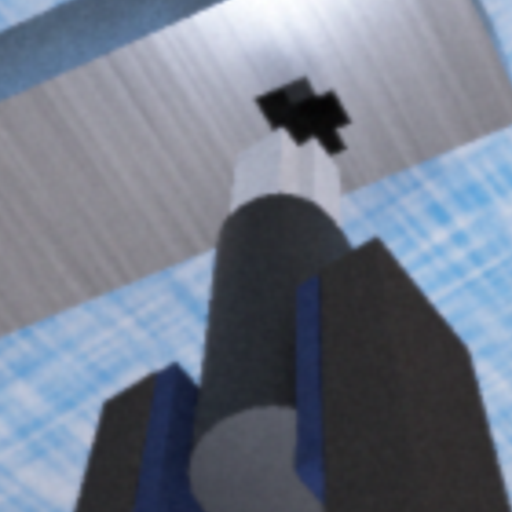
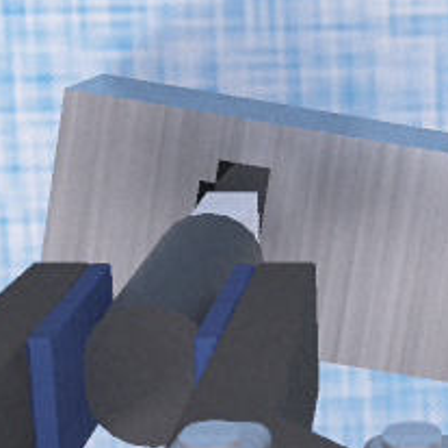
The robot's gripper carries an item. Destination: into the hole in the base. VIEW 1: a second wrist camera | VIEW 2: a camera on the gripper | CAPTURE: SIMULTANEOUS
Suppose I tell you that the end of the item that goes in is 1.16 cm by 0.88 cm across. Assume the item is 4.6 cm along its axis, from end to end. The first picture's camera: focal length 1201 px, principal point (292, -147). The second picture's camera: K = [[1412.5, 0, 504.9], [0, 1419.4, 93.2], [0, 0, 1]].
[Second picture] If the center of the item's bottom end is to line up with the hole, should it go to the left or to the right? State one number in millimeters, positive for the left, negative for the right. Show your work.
Tip at (234, 234), hole at (238, 207)
Gap along the axis ≈ 11.0 mm
Pushed straight in, it lands at (247, 217)
Its miss has a component of 9.4 px to the right
Scale that way ≈ 7.14 px/mm
Offset = 9.4 / 7.14 = 1.3 mm
Answer: 1.3
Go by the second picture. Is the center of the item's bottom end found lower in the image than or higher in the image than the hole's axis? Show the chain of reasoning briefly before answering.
Tip at (234, 234), hole at (238, 207)
Gap along the axis ≈ 11.0 mm
Pushed straight in, it lands at (247, 217)
Its miss has a component of 10.4 px toward the bottom of the picture
Scale that way ≈ 7.04 px/mm
Offset = 10.4 / 7.04 = 1.5 mm
Answer: Lower
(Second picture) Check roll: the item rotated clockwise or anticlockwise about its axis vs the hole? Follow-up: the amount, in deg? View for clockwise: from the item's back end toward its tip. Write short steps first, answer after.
Across its tip, its midline runs from (201, 234) to (267, 234)
Matched to the hole, that would run from (201, 228) to (267, 239)
So it's rolled about 10° anticlockwise
Answer: Anticlockwise, 10 degrees
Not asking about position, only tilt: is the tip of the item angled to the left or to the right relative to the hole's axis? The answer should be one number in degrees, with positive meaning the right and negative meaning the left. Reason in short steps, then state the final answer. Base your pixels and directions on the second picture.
Tip at (234, 234)
30 mm back along its center line: (184, 318)
If it were straight, that would be at (188, 290)
The difference has a component of 5.6 px to the left
At about 8.98 px/mm, that's 5.6 / 8.98 = 0.6 mm
Its back end leans asin(0.6 / 30) = 1° that way, so its tip points to the right
Answer: 1
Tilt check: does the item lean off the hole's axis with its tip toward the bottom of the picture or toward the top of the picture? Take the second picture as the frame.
Up
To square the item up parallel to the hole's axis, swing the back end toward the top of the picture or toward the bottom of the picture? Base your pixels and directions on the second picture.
Up
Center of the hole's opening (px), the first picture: (300, 124)
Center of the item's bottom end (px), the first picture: (288, 176)
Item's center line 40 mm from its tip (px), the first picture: (281, 429)
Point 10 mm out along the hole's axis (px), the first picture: (304, 173)
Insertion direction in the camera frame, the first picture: [-0.03, -0.38, 0.93]
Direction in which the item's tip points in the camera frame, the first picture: [0.01, -0.29, 0.96]
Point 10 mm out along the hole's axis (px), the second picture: (225, 221)
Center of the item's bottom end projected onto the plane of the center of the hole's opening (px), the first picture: (285, 121)
